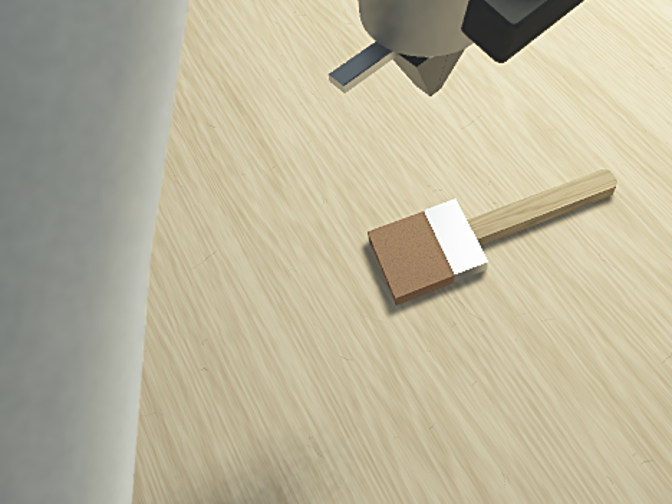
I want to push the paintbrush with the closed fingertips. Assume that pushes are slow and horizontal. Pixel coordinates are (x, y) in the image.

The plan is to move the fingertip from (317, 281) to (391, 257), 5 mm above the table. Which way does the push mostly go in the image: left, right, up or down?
right

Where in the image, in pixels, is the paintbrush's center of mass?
(472, 233)

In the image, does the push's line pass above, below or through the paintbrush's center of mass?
Through it

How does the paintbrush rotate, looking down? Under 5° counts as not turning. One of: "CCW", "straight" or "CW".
straight
